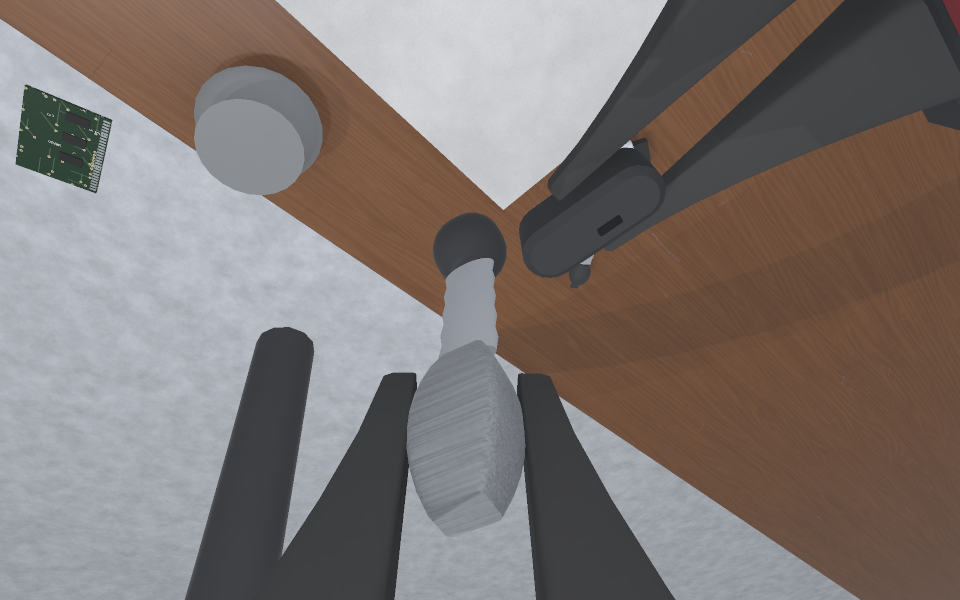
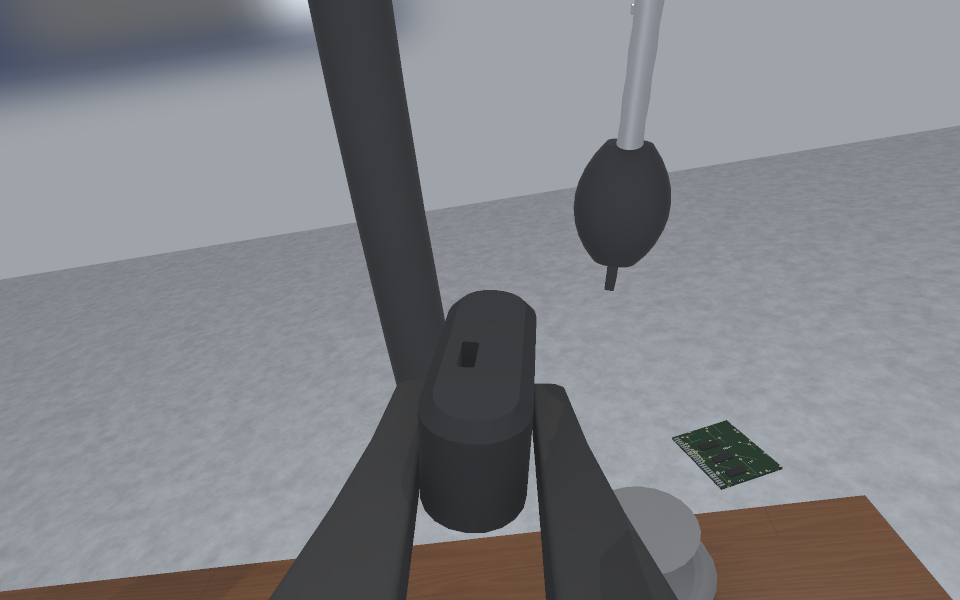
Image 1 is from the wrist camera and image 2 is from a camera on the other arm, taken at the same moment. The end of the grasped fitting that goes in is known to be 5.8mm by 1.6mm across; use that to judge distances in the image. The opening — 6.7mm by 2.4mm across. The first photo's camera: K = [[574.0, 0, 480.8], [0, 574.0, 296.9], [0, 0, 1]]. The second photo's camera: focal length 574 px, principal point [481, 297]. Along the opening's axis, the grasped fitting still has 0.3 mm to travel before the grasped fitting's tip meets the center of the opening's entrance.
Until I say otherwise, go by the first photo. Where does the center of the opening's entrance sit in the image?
[609, 225]
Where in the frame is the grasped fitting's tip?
[470, 223]
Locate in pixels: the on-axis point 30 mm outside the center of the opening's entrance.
[639, 287]
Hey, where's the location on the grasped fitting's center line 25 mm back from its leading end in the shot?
[469, 273]
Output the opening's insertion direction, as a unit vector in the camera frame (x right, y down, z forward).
[-0.01, -0.52, 0.86]
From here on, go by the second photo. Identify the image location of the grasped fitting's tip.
[610, 284]
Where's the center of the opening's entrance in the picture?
[468, 354]
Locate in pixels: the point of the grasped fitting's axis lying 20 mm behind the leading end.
[626, 170]
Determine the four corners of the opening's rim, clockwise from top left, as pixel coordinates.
[462, 341], [479, 342], [474, 367], [456, 366]
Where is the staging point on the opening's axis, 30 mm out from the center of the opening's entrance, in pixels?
[472, 131]
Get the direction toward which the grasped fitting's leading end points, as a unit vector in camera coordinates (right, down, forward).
[-0.03, 0.90, 0.44]
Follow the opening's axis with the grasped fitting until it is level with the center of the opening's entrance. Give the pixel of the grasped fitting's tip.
[610, 285]
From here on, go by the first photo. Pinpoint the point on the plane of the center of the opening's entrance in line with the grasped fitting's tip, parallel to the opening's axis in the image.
[470, 223]
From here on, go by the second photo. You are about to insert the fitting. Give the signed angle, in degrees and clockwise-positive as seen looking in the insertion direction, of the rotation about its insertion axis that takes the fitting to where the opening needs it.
-11°
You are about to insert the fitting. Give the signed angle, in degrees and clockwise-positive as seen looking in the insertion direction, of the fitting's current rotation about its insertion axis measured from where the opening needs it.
+11°
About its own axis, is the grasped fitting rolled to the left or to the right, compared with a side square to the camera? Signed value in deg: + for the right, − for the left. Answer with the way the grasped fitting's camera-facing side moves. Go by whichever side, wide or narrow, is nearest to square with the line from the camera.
-2
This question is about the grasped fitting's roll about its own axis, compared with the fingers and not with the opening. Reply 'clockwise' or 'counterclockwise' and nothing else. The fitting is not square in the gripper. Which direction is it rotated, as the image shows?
counterclockwise
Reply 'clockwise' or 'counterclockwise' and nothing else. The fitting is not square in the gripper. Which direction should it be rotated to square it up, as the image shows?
clockwise
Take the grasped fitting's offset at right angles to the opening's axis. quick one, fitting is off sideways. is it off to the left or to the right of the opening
to the right
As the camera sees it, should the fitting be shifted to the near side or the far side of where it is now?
the near side
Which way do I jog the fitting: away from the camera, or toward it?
toward
